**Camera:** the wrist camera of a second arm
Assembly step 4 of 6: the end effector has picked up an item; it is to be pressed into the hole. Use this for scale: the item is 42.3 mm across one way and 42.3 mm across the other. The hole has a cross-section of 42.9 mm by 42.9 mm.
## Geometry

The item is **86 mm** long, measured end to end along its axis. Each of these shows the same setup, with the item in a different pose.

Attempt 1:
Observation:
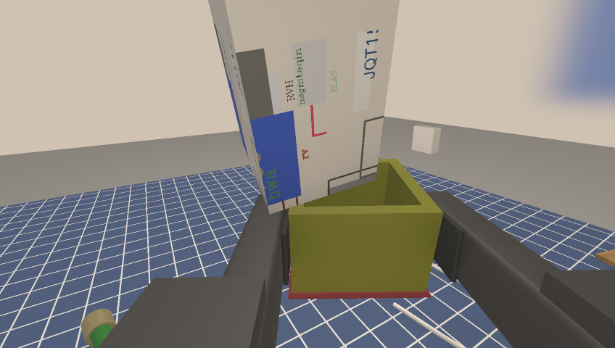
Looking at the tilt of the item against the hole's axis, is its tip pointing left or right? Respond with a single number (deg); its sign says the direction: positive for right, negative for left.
1

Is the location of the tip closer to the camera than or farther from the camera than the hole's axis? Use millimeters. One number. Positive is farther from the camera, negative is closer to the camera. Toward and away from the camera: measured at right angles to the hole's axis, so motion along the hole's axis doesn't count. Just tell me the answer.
-2

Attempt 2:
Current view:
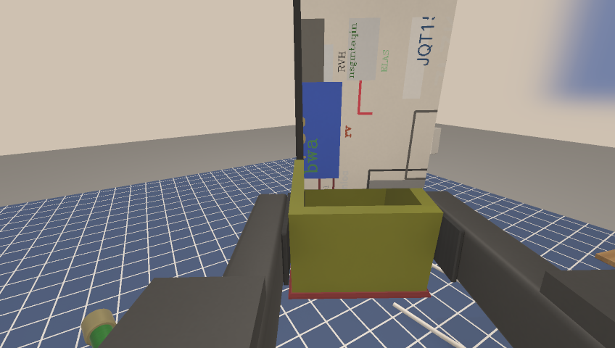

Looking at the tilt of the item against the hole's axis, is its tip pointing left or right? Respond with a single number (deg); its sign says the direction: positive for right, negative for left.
0

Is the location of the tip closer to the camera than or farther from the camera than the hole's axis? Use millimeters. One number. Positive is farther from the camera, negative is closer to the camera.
0

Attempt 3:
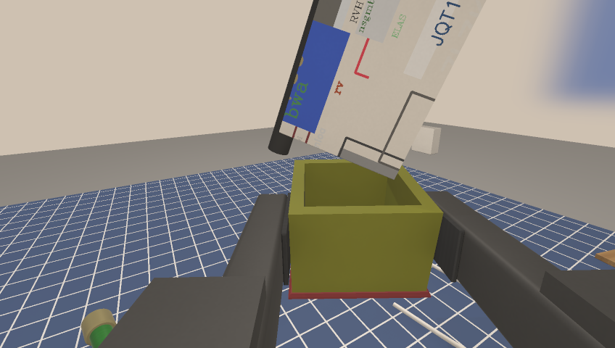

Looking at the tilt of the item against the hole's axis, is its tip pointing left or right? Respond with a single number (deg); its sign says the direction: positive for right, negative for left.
-19

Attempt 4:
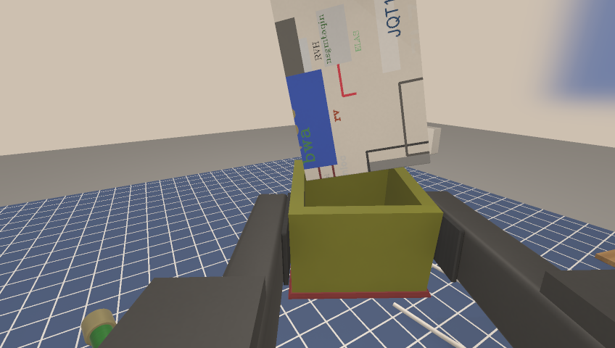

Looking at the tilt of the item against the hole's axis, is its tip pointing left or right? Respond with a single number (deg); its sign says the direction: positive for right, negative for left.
12

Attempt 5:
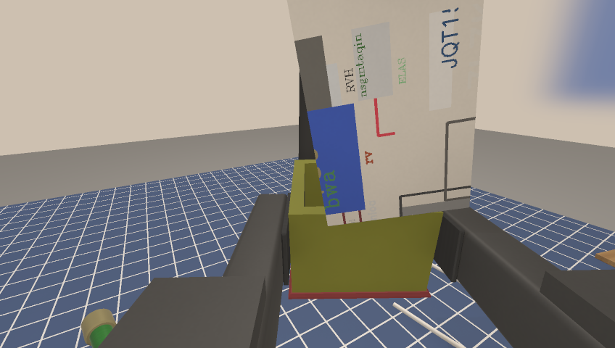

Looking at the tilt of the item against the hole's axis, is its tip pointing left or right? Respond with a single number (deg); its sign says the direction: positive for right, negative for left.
9

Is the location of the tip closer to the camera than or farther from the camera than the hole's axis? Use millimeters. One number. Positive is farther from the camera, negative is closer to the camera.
-13

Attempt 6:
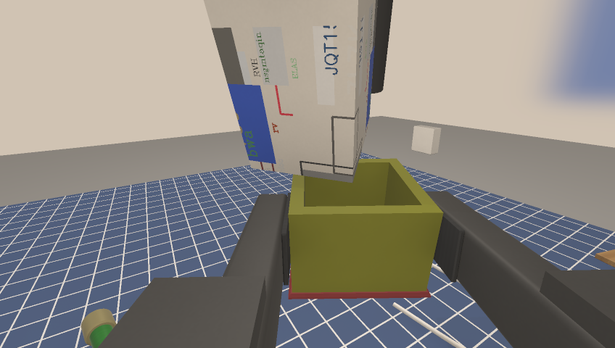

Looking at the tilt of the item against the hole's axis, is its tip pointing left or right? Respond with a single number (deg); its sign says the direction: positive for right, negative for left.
3

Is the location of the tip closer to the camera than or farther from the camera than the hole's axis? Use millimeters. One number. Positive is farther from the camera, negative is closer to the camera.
8

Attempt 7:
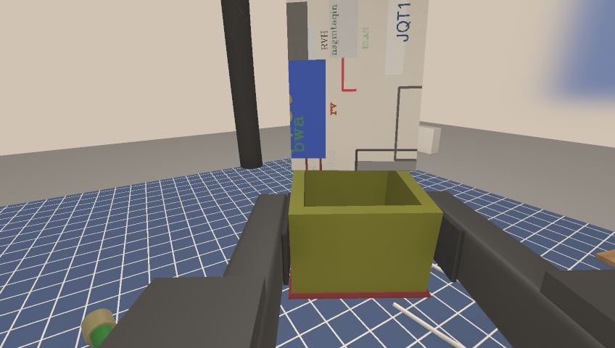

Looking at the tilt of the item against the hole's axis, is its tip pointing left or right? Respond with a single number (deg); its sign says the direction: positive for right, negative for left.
2

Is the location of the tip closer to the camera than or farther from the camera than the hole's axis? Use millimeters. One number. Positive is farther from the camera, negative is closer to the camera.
0

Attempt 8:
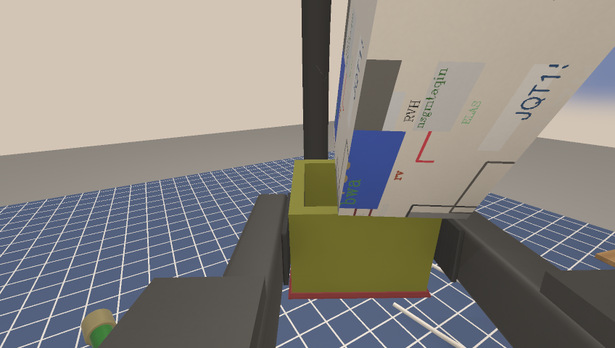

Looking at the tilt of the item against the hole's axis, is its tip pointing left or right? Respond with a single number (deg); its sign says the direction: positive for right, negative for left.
-7

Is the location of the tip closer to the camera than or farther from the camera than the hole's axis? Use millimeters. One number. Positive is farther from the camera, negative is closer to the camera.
-8
